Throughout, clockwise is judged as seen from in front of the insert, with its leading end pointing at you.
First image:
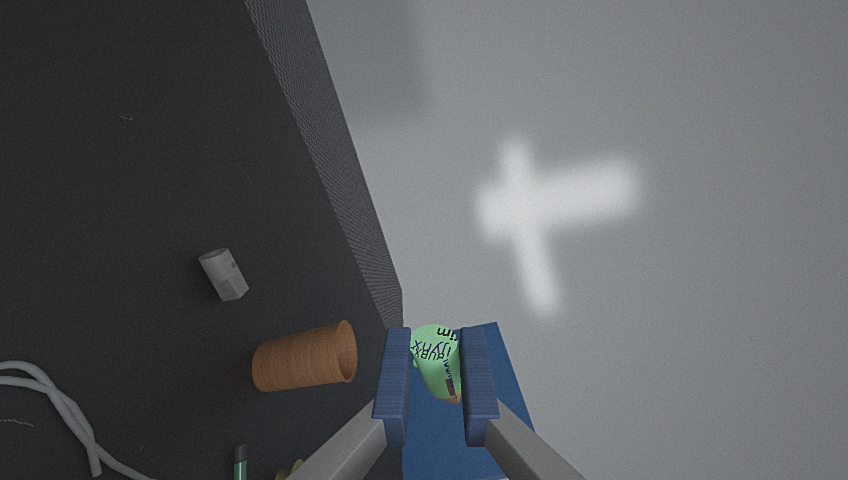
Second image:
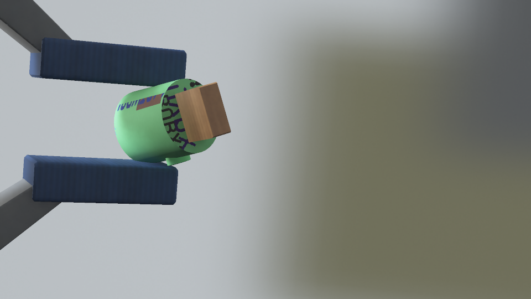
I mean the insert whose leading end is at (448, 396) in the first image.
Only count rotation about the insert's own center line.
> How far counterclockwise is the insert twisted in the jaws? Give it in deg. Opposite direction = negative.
18
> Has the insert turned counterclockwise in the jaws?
yes
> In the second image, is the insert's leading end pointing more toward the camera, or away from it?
toward
